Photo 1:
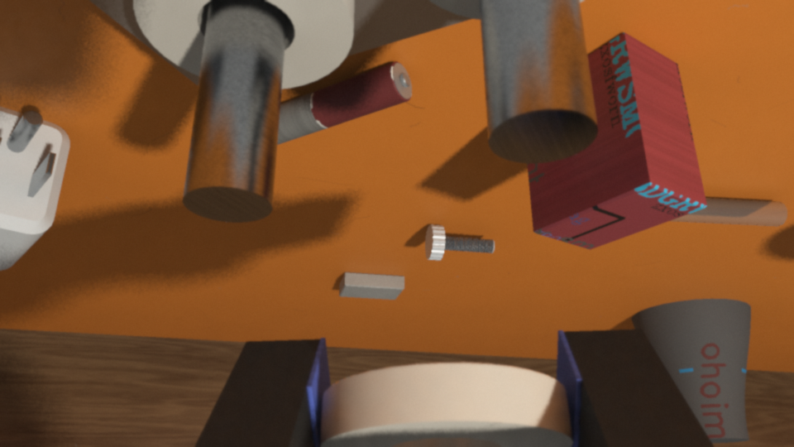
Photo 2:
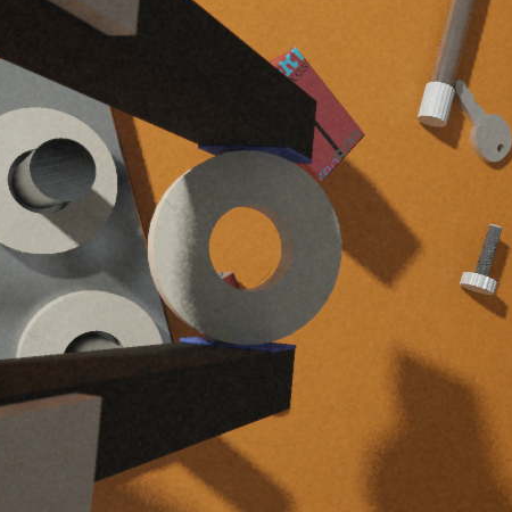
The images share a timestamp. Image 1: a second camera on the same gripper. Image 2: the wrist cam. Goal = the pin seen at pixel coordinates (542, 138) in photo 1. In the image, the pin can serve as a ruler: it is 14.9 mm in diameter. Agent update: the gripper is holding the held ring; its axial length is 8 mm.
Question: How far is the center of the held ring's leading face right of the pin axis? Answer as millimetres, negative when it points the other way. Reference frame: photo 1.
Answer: -17.4

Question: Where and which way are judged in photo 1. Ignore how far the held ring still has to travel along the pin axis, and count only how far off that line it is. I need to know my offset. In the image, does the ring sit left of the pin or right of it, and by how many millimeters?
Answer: Left of it, 17.4 mm

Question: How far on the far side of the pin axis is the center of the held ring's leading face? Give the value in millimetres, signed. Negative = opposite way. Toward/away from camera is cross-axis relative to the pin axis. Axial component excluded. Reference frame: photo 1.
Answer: 33.2

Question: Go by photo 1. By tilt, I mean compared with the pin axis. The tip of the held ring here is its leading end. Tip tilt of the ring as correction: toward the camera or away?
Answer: As correction, the tip should be tilted 7° toward the camera.

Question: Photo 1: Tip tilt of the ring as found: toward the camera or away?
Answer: As found, the tip is tilted 7° away from the camera.

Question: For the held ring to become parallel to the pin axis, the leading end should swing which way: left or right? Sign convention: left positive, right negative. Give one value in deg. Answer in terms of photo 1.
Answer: -1
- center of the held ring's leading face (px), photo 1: [443, 398]
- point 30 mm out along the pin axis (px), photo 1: [564, 354]
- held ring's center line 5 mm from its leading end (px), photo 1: [444, 428]
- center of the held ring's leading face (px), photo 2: [241, 248]
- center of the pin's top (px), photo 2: [63, 169]
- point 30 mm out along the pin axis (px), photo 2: [86, 156]
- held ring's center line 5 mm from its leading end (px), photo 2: [247, 248]
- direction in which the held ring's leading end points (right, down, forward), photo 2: [-0.37, -0.01, 0.93]
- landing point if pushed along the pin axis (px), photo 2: [198, 247]
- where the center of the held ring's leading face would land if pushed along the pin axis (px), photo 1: [438, 233]
